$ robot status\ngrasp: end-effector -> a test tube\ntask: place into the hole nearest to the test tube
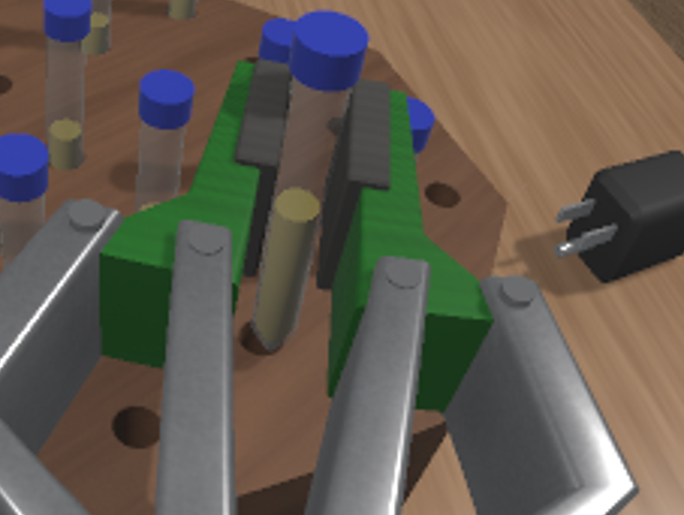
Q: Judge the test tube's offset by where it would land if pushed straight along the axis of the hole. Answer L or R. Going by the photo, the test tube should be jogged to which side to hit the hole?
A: L

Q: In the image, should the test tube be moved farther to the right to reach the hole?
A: No

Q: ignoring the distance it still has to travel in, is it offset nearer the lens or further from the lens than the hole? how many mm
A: nearer the lens, 3.1 mm

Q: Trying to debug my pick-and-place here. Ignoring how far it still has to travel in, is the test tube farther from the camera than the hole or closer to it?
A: Closer

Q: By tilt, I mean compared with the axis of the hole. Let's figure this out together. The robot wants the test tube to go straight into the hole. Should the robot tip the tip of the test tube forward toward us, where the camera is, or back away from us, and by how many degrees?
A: Forward toward us, 3 degrees.

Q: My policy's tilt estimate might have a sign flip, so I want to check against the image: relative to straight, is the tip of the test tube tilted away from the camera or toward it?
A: The tip is tilted away from the camera.

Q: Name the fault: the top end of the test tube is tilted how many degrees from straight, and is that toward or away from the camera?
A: 3 degrees toward the camera
